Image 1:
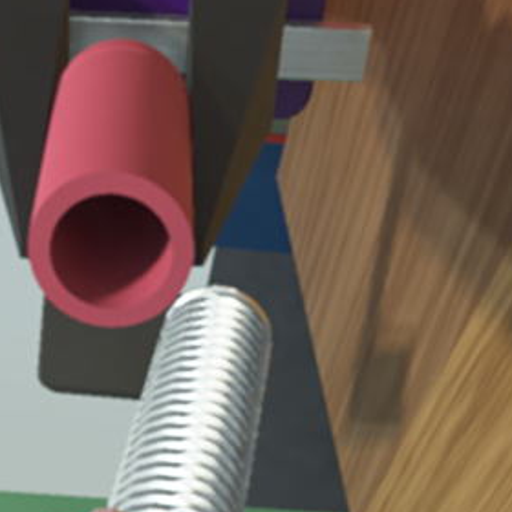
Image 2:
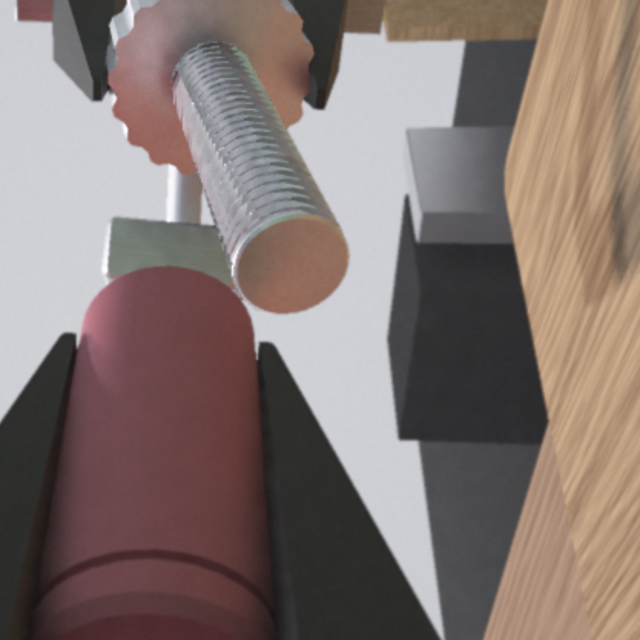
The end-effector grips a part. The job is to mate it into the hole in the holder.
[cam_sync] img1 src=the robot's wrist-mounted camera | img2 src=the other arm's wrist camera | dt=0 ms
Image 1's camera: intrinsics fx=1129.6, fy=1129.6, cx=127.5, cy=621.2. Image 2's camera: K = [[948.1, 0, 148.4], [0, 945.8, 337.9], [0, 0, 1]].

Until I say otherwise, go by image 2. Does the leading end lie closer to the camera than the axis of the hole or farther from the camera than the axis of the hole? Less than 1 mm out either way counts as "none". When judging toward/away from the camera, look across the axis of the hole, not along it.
closer

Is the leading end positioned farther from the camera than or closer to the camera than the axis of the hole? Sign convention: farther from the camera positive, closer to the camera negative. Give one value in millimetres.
-10.2

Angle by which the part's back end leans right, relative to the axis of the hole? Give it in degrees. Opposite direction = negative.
-9

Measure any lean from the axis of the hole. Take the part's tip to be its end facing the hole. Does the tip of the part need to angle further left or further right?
Further left

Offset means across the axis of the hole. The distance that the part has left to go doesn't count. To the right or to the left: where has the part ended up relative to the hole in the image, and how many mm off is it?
To the right, 20.8 mm

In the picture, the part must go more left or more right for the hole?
More left

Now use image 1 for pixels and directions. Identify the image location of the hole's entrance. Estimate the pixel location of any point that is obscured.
[110, 253]

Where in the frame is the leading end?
[217, 334]

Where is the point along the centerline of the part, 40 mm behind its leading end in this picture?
[186, 466]

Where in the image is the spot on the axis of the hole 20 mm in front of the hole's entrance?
[106, 312]

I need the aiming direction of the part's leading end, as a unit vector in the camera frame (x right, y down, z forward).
[0.18, -0.69, 0.70]

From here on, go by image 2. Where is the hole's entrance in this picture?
[167, 339]

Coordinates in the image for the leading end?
[292, 267]

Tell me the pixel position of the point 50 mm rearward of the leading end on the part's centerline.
[236, 138]

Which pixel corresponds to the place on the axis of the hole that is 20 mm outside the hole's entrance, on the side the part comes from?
[170, 274]

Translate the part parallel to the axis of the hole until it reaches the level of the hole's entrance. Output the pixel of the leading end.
[294, 282]

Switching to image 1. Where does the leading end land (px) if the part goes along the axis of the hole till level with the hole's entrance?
[217, 322]

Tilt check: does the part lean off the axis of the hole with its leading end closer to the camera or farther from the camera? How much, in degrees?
farther, 1°
